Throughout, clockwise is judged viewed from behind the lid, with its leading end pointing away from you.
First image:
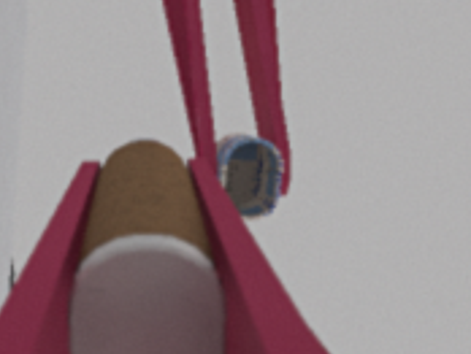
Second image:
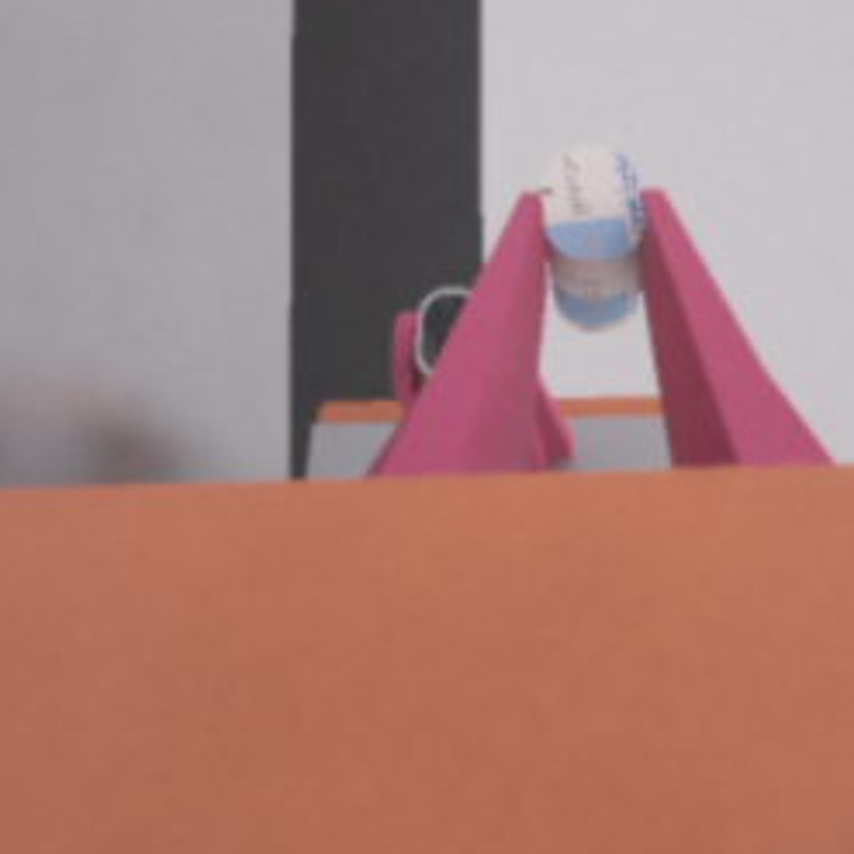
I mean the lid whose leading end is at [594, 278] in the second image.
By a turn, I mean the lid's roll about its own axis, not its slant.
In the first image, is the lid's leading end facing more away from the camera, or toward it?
toward
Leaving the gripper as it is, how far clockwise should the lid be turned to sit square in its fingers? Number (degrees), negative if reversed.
+6
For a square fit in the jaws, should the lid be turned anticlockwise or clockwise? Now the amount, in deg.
6° clockwise
